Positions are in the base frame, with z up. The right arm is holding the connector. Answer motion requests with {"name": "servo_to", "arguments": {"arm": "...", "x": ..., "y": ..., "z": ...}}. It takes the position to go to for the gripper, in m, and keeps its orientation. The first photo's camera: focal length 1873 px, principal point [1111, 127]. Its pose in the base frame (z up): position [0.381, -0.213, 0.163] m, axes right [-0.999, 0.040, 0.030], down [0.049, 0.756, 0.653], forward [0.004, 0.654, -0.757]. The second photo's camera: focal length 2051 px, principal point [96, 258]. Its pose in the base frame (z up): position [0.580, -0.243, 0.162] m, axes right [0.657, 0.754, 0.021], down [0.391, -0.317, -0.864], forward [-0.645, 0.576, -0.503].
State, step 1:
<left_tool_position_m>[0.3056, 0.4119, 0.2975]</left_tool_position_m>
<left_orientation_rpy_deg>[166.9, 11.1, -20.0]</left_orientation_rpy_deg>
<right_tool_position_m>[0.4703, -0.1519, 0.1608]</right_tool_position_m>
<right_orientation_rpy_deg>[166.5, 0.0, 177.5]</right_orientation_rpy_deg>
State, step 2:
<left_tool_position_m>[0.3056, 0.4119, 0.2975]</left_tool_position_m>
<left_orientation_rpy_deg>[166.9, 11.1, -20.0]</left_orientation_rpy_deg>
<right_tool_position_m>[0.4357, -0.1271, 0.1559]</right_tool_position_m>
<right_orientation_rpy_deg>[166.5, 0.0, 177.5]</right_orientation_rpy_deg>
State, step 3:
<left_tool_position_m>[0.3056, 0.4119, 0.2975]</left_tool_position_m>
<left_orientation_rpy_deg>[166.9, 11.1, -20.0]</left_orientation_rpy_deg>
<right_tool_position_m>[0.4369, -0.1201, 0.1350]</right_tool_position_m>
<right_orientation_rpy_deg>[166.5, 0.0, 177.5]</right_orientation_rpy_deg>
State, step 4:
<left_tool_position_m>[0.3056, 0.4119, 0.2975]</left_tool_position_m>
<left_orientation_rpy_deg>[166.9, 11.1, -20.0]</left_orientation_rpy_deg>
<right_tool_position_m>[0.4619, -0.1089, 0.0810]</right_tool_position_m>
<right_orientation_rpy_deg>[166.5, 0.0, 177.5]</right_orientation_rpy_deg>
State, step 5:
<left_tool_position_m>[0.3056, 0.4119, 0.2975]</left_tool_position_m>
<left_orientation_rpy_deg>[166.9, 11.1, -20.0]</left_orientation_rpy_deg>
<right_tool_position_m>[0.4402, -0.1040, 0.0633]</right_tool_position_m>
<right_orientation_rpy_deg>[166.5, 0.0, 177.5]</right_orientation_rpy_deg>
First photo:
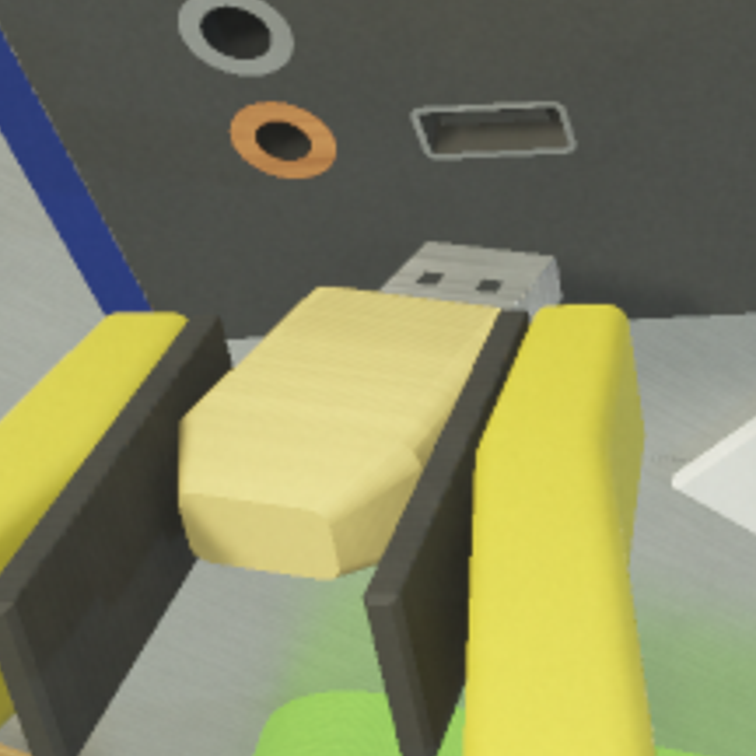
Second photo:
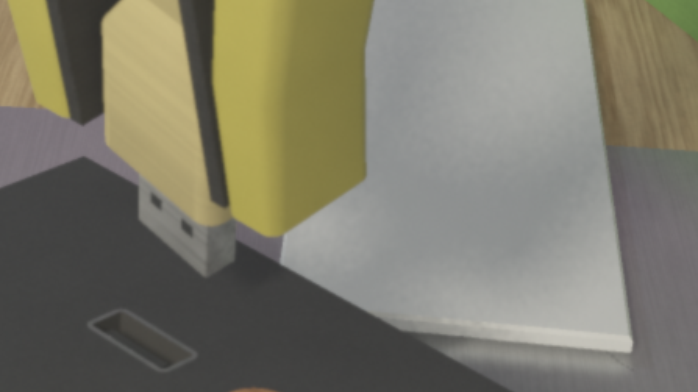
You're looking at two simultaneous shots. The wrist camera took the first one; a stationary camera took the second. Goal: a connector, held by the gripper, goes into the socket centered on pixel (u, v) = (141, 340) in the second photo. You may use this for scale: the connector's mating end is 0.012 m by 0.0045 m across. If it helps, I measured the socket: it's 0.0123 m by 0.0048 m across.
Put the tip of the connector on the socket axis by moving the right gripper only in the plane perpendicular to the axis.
{"name": "servo_to", "arguments": {"arm": "right", "x": 0.4408, "y": -0.1109, "z": 0.0633}}
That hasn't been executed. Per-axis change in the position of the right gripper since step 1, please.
[-0.0301, 0.0479, -0.0975]
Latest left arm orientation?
[166.9, 11.1, -20.0]
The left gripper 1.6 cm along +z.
{"name": "servo_to", "arguments": {"arm": "left", "x": 0.3056, "y": 0.4119, "z": 0.3135}}
